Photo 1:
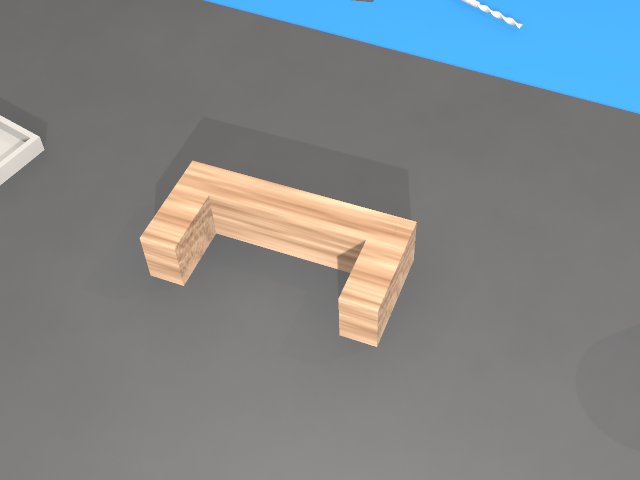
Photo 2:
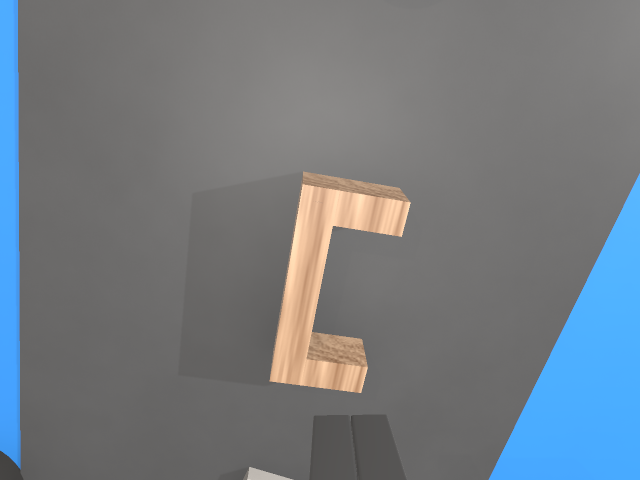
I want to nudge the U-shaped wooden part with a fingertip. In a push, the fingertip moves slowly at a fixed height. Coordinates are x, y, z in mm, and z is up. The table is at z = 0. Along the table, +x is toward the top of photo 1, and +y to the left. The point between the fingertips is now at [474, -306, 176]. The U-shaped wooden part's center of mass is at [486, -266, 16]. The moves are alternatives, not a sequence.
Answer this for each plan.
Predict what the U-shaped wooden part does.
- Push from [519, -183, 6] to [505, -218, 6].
It slides along with almost no turn.
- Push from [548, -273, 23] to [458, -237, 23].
It slides, and turns counterclockwise by about 45° (seen from above).
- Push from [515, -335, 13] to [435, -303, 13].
It slides, and turns clockwise by about 35° (seen from above).
